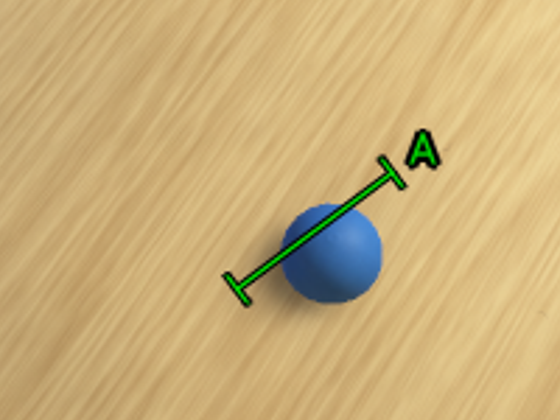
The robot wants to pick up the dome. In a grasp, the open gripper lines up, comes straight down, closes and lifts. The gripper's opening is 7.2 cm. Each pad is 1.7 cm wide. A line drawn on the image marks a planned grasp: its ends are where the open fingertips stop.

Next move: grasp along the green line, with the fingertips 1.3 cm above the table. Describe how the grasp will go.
It slips out of the fingers as they lift.
